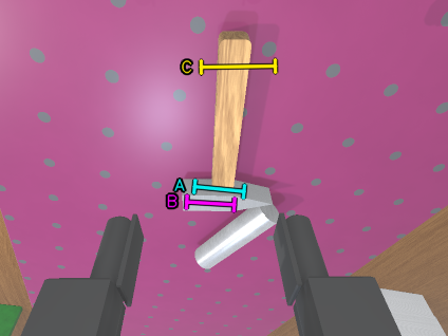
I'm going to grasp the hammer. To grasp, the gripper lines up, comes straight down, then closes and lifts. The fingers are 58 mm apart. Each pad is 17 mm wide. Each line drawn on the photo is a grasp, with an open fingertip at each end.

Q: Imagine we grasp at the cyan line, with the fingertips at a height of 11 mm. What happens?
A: A finger hits the hammer on the way in.
